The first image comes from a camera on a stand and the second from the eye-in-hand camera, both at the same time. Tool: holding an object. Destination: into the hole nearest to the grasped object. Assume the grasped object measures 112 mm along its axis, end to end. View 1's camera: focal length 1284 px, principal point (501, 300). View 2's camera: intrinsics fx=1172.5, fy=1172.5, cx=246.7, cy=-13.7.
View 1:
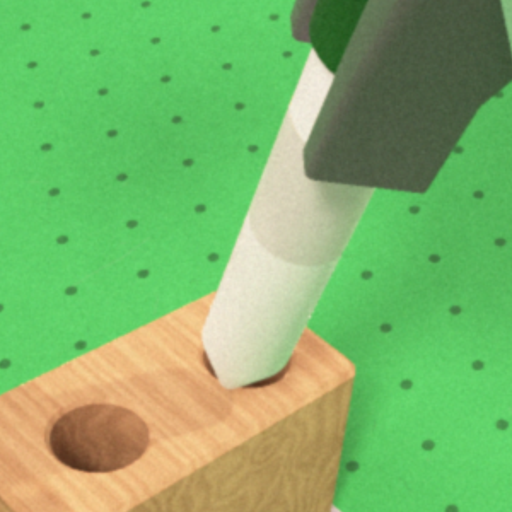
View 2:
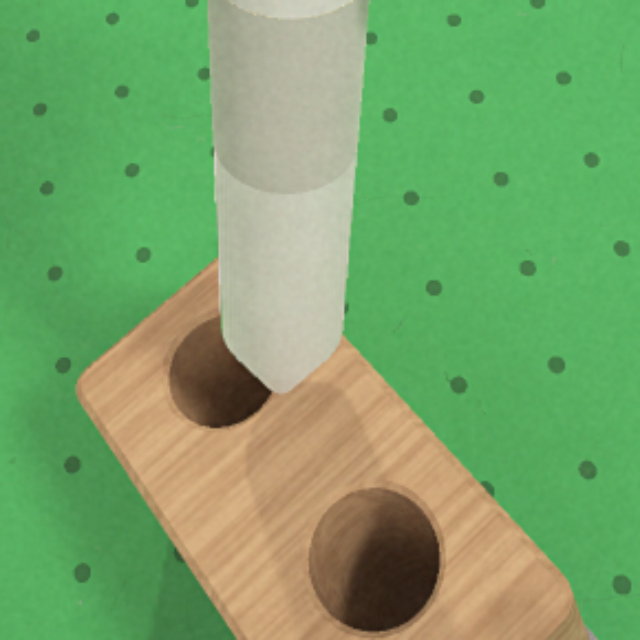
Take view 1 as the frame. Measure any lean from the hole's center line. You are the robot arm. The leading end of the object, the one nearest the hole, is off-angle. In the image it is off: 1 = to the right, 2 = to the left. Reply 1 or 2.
2
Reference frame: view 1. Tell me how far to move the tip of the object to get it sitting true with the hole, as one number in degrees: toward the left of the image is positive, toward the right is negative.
-10°
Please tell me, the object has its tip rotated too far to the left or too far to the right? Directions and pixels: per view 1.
Too far to the left.
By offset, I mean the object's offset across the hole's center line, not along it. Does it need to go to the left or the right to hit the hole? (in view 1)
right
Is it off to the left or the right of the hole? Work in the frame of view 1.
left
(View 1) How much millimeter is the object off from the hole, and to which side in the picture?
3.2 mm to the left
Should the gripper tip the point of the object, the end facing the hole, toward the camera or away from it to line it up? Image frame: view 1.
Toward the camera
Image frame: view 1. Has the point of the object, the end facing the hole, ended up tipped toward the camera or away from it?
Away from it
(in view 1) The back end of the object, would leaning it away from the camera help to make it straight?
Yes
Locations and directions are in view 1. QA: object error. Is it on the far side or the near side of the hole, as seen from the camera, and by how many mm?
Near side, 11.0 mm
